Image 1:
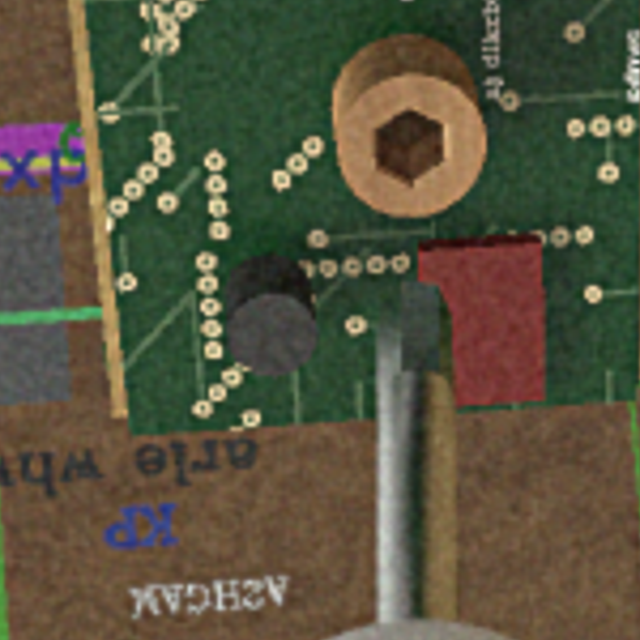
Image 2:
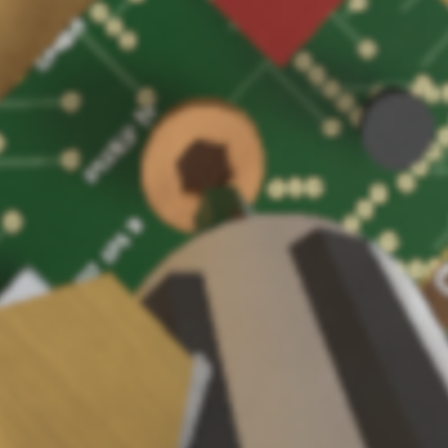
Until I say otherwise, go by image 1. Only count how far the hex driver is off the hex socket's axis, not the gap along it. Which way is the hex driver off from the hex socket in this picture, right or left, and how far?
Left, 1 mm

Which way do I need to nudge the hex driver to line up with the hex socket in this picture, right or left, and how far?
Right, 1 mm

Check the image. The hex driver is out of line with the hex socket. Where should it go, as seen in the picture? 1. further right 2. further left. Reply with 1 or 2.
1

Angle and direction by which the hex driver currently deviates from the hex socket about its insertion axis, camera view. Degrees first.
20° counterclockwise

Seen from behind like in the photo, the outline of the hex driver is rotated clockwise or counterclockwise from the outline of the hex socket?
counterclockwise

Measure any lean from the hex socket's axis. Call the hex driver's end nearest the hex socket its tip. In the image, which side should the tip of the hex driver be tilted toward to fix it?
Left

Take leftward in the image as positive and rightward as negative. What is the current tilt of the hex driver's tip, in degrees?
-4°

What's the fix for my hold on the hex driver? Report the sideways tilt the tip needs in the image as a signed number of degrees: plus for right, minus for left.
-4°
